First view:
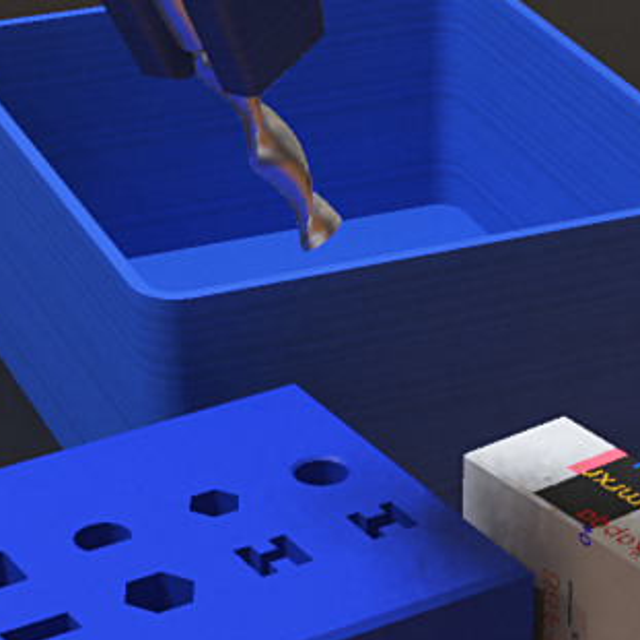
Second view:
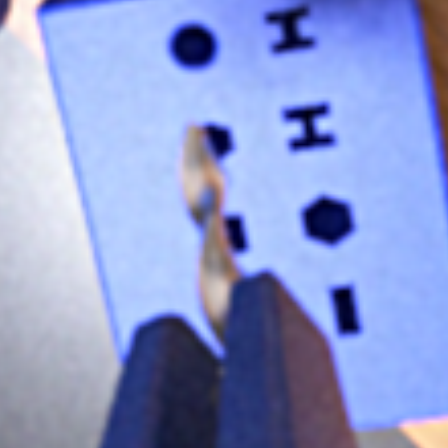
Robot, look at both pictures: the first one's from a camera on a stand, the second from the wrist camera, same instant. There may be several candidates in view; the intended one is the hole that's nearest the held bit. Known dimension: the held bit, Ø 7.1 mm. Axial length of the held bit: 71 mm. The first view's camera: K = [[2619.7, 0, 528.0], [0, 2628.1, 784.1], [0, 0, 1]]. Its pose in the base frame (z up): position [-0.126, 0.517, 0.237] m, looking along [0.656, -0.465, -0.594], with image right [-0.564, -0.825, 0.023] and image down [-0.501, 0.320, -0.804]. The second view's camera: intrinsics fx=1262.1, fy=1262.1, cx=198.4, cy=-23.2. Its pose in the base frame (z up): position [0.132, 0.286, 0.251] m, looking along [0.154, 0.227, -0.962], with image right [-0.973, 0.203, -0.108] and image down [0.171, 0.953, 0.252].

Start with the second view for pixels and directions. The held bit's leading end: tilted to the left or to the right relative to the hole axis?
Left
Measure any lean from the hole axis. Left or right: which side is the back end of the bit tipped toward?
Right
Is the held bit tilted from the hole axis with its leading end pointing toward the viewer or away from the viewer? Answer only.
Toward
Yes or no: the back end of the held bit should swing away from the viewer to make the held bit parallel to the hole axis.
No
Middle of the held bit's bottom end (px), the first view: (320,234)
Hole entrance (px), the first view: (321,470)
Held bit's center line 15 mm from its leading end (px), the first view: (279,161)
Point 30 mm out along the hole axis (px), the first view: (316,283)
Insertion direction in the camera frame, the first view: [-0.02, 0.80, 0.59]
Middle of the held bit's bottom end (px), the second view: (195,136)
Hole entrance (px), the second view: (193,46)
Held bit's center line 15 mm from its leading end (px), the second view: (211,220)
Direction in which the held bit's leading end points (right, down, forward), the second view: [-0.14, -0.66, 0.74]
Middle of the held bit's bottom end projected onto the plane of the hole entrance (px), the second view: (220,51)
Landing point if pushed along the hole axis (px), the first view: (327,486)
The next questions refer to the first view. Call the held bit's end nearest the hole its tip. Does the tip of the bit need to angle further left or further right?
Further left
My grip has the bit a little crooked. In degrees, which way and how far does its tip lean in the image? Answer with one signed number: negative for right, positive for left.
-20.7°
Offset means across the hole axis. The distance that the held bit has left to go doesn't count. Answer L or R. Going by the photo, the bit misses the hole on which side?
R
